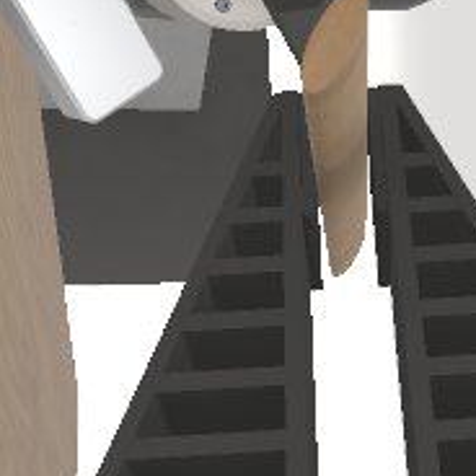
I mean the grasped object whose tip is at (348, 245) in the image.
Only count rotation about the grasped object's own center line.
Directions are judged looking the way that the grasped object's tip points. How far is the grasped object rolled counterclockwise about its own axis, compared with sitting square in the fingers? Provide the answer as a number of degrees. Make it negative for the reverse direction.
-29
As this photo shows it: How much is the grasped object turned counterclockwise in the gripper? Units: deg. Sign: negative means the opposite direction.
-29
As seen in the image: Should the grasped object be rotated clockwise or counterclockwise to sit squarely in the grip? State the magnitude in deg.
Counterclockwise, 29 degrees
